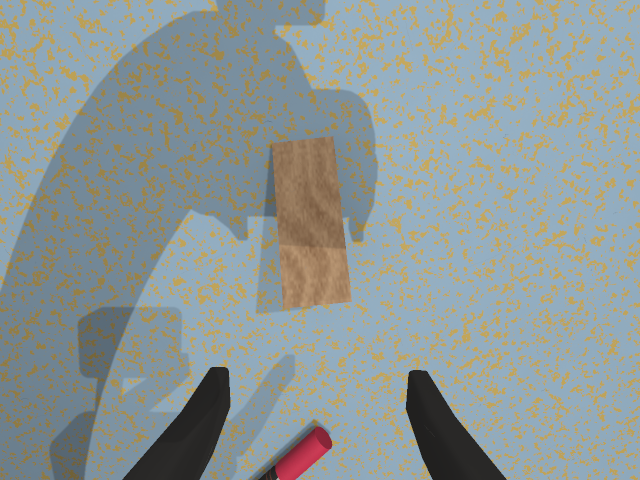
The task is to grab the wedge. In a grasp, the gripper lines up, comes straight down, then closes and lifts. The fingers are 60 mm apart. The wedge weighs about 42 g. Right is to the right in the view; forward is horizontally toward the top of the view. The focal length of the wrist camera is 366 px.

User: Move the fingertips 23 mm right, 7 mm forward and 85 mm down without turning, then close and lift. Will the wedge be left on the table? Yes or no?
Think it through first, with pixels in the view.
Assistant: Open fingertips: [308, 280] and [415, 282]
Their height above the table: 23 mm
Way in: a finger hits the wedge at [306, 302].
Answer: Yes

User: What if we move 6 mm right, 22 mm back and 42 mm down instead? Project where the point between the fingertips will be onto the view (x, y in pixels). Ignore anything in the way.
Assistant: [331, 373]

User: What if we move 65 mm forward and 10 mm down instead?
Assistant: [318, 192]

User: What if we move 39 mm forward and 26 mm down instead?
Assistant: [318, 258]

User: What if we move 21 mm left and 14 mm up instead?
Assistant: [248, 419]

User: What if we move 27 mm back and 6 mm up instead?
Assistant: [318, 472]

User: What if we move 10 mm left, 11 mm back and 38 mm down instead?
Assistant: [296, 358]

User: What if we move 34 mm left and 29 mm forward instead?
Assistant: [212, 311]

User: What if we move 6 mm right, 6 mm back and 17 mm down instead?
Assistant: [335, 374]
